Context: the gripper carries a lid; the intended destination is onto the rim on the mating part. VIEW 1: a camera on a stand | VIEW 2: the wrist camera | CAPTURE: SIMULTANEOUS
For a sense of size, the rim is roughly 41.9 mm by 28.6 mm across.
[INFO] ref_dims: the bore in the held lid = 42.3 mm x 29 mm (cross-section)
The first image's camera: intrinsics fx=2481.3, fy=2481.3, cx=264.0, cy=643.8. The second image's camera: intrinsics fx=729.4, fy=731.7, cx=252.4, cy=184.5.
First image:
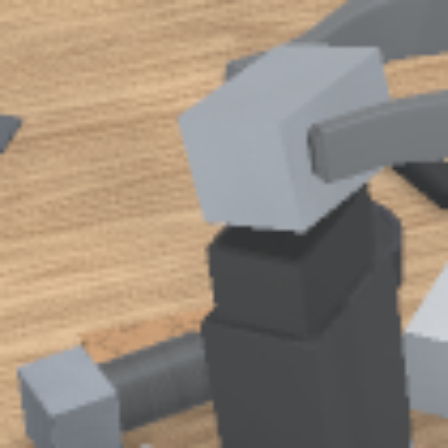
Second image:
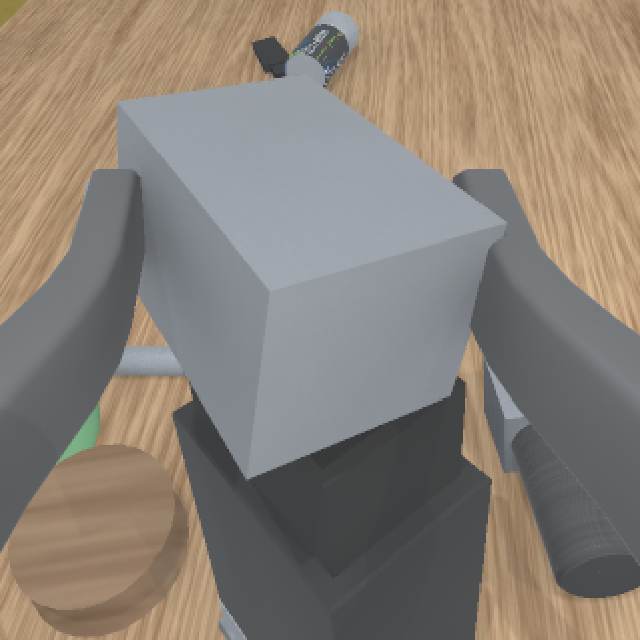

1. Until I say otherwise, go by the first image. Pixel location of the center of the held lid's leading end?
(303, 188)
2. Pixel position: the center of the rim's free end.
(287, 214)
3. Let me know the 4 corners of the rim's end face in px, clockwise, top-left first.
(277, 165), (368, 182), (299, 267), (205, 247)
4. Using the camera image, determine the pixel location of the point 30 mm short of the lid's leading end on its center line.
(279, 83)
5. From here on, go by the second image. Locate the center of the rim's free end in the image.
(310, 353)
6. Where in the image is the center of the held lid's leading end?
(271, 324)
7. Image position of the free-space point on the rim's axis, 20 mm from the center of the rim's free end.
(301, 259)
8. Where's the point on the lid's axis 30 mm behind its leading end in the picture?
(292, 158)
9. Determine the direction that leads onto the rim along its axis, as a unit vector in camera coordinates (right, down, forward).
[0.11, 0.83, 0.54]
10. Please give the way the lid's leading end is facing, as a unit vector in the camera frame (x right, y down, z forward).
[-0.08, 0.85, 0.52]
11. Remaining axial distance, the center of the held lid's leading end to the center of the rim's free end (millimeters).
10 mm
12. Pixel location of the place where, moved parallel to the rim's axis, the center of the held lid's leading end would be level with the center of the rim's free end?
(277, 370)
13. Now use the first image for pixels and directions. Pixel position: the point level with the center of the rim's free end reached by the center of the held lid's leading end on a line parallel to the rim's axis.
(308, 220)
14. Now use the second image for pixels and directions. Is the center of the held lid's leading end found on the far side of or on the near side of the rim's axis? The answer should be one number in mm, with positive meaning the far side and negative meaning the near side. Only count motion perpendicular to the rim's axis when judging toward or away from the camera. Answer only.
-3
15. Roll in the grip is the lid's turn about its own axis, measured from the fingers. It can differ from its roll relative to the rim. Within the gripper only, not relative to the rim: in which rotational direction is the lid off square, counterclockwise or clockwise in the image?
Counterclockwise
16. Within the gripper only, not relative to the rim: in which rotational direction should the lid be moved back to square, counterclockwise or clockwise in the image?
Clockwise
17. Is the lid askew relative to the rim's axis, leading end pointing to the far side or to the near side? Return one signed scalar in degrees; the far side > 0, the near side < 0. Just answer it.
-1
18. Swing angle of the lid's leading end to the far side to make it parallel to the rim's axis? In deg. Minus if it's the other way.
1
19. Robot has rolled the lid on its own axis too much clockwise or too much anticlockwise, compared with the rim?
clockwise
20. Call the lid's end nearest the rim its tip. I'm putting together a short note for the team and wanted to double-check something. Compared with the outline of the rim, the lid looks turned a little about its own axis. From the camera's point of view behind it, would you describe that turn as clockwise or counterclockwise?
Clockwise
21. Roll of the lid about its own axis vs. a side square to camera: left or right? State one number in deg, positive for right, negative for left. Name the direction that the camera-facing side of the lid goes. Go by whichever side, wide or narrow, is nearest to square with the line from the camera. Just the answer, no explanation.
34
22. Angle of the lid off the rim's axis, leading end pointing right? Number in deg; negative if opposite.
-11
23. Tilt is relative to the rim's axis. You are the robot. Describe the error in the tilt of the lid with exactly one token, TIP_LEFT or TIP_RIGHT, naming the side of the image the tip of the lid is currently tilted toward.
TIP_LEFT
